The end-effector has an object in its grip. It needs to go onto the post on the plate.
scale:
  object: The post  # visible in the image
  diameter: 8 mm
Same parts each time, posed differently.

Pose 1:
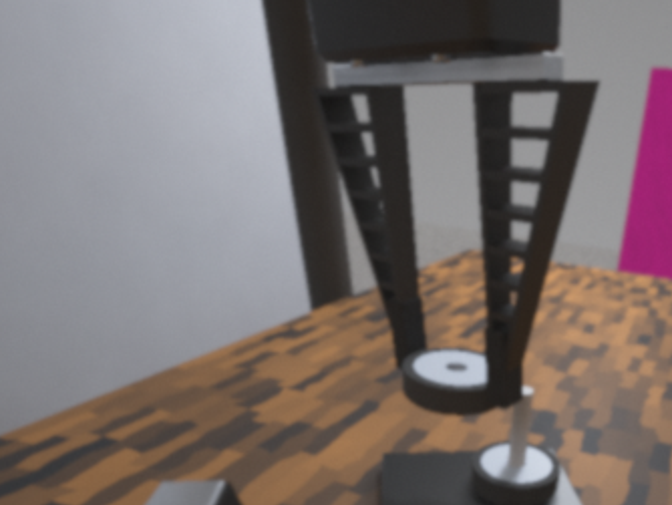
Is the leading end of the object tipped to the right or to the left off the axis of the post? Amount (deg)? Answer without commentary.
1 deg left
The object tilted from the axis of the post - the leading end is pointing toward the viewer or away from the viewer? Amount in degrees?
1 deg away
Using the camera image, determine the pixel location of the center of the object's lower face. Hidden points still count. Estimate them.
[455, 392]
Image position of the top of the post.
[524, 390]

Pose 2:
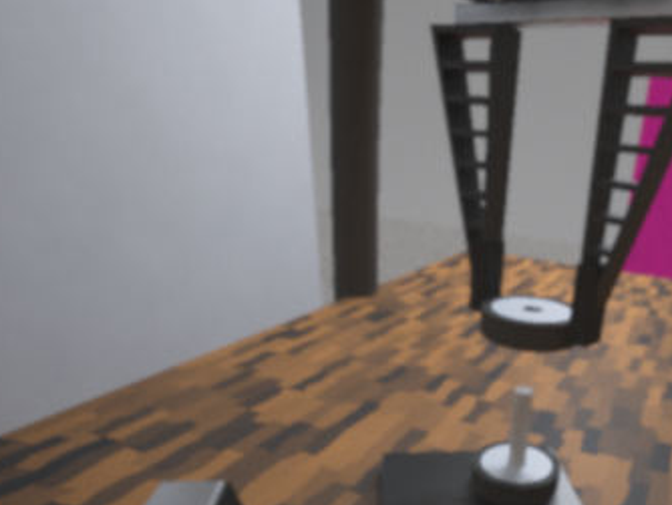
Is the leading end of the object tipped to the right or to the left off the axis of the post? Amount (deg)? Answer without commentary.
0 deg
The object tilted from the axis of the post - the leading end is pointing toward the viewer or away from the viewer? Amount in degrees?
0 deg
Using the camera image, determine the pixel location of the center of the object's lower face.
[530, 335]
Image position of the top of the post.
[524, 390]

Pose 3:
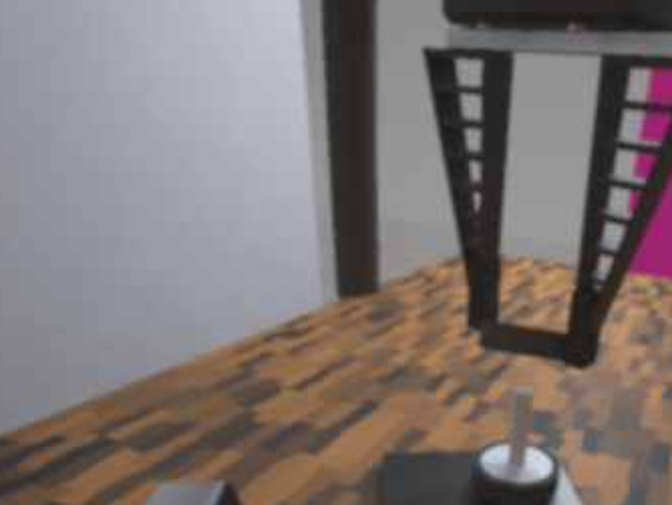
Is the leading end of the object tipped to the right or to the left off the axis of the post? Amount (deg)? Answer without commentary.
3 deg left
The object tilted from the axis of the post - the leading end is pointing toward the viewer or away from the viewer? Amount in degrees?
19 deg toward
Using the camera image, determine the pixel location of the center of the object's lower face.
[526, 354]
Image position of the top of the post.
[524, 390]

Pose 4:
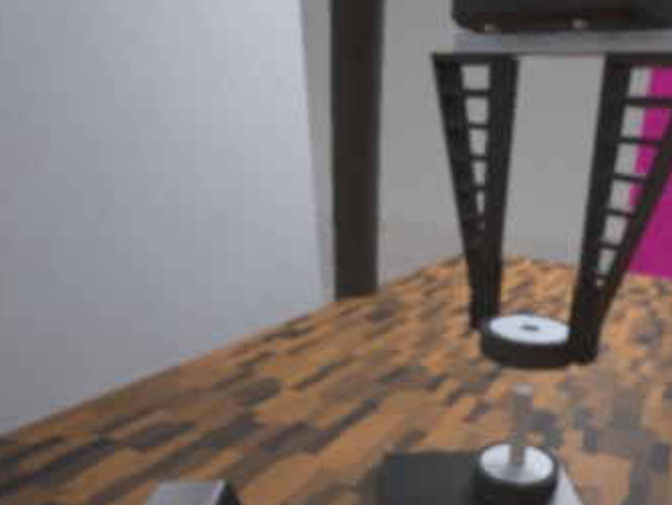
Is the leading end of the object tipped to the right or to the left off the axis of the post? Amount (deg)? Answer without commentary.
0 deg
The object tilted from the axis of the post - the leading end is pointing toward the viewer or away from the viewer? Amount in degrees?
0 deg
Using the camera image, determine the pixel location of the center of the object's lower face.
[527, 353]
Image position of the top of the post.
[524, 390]

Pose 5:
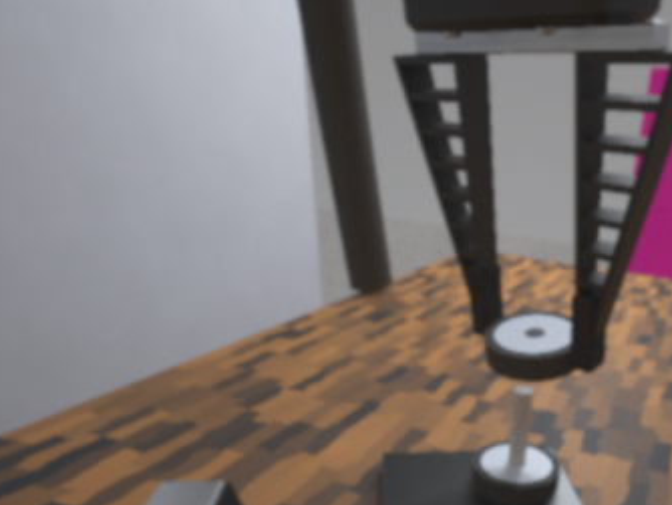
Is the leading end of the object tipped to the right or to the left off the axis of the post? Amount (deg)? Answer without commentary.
7 deg right
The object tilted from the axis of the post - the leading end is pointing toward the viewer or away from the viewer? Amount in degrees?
9 deg away
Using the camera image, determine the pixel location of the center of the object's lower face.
[535, 356]
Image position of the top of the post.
[524, 390]

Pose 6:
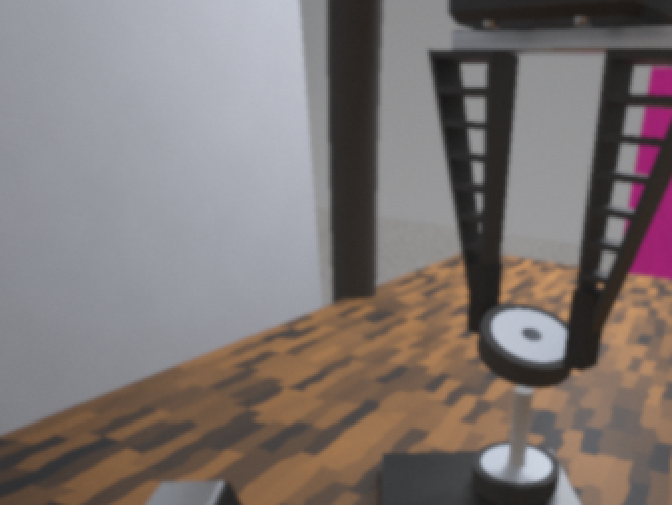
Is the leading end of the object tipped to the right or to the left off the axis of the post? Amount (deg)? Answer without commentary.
10 deg left
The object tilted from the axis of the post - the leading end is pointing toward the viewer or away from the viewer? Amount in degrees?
18 deg away
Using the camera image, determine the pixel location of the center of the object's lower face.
[525, 355]
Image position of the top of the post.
[524, 390]

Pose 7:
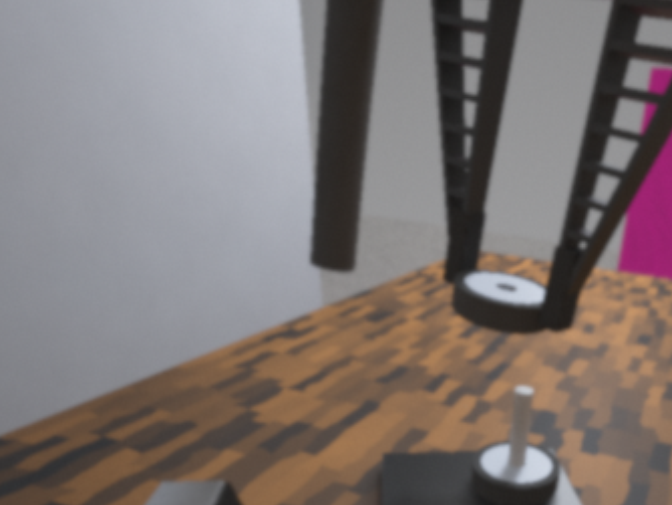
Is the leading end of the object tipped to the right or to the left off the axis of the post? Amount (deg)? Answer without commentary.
6 deg left
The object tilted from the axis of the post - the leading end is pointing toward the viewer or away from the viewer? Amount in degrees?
3 deg away
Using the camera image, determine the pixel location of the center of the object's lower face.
[501, 313]
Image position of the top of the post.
[524, 390]
